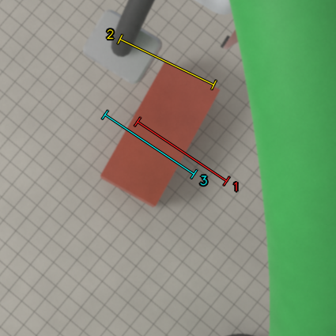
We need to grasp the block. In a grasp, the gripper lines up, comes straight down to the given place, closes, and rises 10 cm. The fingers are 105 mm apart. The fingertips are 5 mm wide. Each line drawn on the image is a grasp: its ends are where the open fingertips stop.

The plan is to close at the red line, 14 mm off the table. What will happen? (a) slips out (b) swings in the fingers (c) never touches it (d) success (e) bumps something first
e
